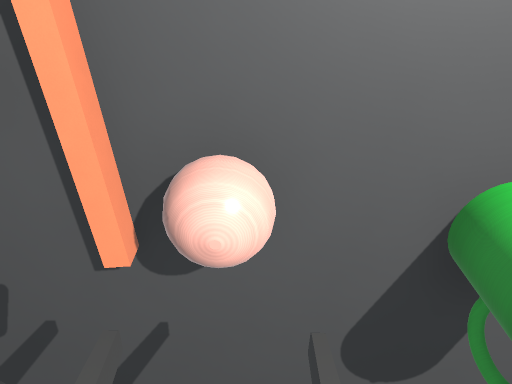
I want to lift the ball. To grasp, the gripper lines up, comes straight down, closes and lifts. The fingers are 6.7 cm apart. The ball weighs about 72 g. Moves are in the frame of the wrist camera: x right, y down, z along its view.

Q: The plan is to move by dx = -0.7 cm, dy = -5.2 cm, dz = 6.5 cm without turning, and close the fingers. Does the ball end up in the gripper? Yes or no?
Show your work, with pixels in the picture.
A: Open fingertips: (150, 192) and (278, 194)
Their height above the table: 3.4 cm
Way in: clear.
The fingers overlap it by 2.6 cm from their tips.
Width at the pads: 5.7 cm
Once gripped, the pads press on it about 15° from head-on.
Weight: about 72 g
Center of mass: (219, 210), 1.3 cm horizontally from the middle of where it's gripped
The pads can hold that.
Answer: Yes
